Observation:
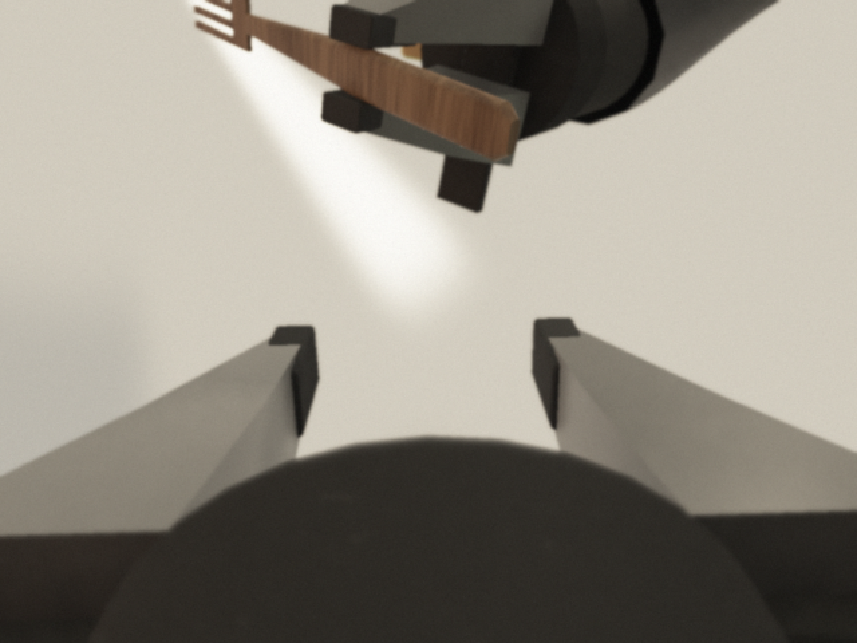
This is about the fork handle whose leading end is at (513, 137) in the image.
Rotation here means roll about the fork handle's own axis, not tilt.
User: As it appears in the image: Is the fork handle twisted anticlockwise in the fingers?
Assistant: yes
